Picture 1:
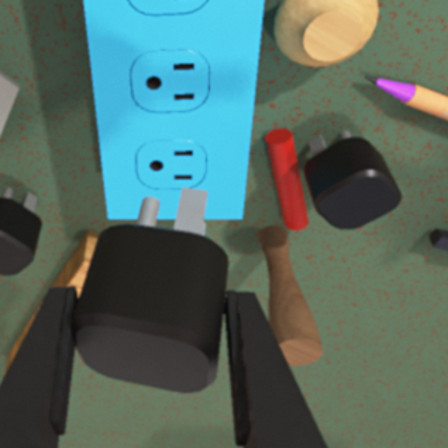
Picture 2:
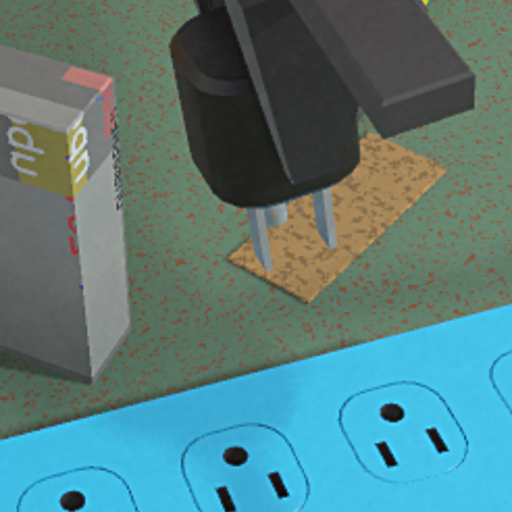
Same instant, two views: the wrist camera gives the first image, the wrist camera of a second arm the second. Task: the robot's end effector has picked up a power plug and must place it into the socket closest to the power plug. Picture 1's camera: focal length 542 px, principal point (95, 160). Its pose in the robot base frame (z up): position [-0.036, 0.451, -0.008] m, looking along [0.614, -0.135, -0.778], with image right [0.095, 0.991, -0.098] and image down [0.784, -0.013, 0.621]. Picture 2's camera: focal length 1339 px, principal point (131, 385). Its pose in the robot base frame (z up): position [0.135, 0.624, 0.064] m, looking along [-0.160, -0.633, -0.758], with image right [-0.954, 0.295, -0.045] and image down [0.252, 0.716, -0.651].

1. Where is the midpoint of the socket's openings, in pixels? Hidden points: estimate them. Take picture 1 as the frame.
(169, 82)

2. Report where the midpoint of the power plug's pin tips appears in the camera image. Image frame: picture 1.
(174, 204)

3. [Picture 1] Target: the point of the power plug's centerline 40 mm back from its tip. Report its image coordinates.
(144, 349)

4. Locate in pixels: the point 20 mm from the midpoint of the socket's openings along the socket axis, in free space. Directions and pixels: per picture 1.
(170, 112)

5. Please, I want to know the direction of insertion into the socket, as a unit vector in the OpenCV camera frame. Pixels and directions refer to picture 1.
[0.10, -0.62, 0.78]

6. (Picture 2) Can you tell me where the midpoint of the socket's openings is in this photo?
(244, 475)

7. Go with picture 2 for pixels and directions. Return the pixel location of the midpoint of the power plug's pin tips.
(286, 237)

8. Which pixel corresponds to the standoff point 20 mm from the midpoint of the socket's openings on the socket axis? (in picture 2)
(246, 420)

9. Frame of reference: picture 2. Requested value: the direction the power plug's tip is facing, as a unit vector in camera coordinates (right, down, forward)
[0.20, 0.73, 0.65]

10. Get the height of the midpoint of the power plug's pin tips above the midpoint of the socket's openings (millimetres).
73 mm

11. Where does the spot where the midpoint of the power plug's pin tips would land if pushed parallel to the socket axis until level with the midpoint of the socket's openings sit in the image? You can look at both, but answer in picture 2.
(272, 469)

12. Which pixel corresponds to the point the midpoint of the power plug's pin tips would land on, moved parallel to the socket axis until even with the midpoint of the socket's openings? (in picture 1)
(171, 66)

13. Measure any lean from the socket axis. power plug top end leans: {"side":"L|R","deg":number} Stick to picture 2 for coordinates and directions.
{"side":"L","deg":10}

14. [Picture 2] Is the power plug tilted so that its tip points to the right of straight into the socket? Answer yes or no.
yes

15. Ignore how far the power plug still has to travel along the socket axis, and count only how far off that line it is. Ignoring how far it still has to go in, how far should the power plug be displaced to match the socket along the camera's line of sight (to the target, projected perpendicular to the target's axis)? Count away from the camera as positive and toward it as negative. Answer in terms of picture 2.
-2 mm

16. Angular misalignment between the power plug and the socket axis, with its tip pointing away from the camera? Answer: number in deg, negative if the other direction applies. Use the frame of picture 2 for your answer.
-7

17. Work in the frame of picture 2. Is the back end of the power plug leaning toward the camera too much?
No

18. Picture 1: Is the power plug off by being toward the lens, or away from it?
Toward the lens, 7 mm.

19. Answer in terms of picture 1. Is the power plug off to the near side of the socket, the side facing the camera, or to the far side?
near
